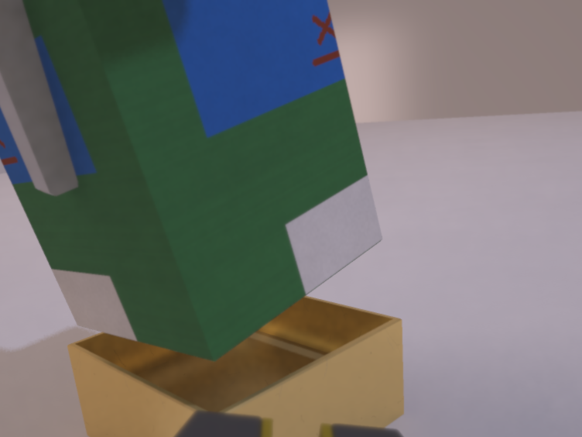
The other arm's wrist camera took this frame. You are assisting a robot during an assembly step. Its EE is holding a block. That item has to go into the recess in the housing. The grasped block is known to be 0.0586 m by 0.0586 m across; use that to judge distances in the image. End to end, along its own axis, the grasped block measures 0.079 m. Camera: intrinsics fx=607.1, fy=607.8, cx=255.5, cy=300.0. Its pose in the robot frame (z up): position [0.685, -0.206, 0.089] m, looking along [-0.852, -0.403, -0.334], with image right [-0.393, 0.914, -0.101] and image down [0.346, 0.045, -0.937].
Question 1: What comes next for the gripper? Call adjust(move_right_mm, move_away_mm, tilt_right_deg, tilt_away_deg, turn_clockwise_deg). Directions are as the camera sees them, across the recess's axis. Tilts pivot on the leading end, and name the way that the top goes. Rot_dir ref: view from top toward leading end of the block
adjust(-0.1, 0.1, 11, 2, 1)
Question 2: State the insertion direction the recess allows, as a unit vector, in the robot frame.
[0.00, 0.00, -1.00]
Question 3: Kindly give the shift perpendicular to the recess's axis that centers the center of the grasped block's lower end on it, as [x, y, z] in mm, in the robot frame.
[-0.1, -0.2, 0.0]
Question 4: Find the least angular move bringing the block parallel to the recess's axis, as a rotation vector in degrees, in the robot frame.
[-9, -7, 0]
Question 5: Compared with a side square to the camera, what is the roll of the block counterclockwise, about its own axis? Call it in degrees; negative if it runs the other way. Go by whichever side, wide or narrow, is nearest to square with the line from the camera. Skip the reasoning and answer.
35
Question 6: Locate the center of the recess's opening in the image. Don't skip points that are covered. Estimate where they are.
[231, 331]
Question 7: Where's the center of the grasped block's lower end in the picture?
[225, 285]
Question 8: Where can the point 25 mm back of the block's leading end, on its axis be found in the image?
[193, 193]
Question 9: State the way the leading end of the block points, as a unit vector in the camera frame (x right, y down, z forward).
[0.29, 0.88, 0.37]
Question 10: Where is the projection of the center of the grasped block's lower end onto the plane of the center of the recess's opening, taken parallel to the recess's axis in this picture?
[231, 331]
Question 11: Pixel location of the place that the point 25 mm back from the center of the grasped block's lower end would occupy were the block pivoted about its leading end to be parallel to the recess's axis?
[213, 188]
